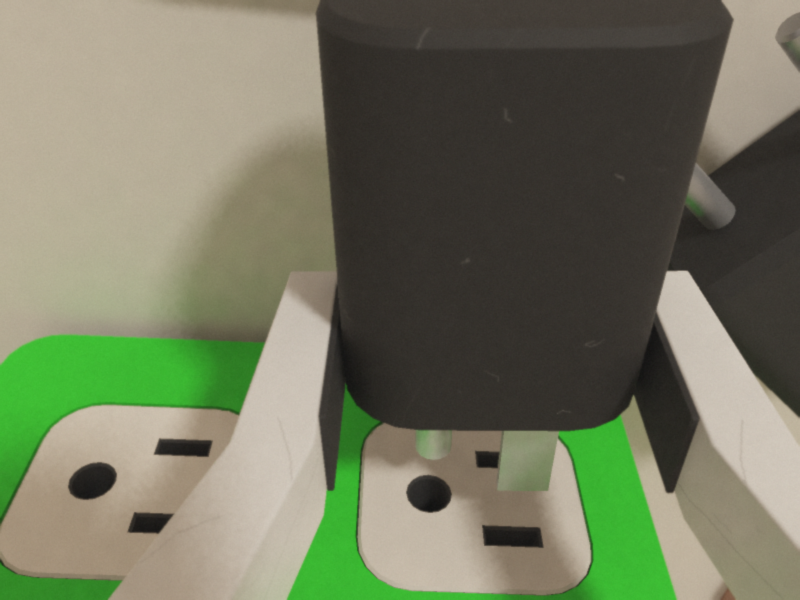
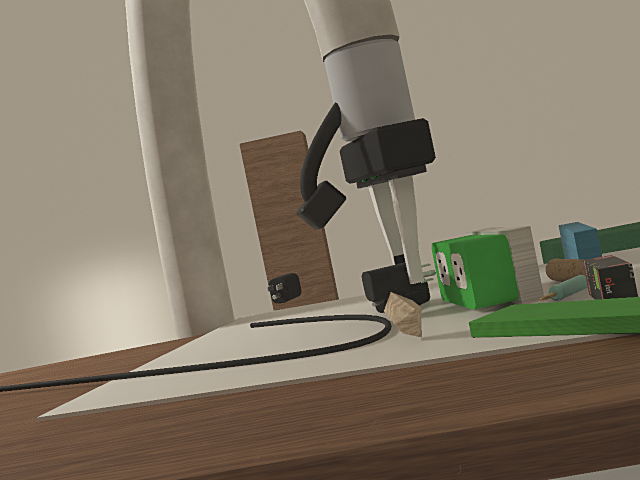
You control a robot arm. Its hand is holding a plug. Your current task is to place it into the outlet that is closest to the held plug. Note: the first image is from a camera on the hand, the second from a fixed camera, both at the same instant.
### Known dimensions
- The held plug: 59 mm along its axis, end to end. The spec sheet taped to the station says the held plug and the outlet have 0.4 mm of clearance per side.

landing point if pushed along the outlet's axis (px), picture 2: [443, 269]
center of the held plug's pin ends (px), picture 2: [432, 271]
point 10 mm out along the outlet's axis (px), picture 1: [479, 448]
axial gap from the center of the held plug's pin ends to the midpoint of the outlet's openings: 9.1 mm
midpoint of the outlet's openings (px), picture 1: [470, 495]

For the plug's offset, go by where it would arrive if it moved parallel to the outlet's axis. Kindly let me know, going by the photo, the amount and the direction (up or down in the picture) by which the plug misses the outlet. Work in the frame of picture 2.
Down, 0.8 mm

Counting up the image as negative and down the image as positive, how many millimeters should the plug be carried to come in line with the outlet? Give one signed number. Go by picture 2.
-0.8 mm
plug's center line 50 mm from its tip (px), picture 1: [507, 82]

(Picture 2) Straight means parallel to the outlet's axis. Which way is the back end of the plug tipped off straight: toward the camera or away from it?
The back end is tipped toward the camera.

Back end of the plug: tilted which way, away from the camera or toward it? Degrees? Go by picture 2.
Toward the camera, 4°
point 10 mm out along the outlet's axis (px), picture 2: [431, 271]
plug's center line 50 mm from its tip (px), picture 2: [377, 285]

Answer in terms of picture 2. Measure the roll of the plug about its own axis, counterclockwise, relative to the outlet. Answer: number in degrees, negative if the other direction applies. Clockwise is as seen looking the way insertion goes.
-1

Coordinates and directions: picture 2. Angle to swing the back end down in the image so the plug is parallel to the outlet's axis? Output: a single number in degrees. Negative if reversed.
-1
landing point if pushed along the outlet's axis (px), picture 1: [469, 490]
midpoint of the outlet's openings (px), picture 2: [442, 268]
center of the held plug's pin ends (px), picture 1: [477, 448]
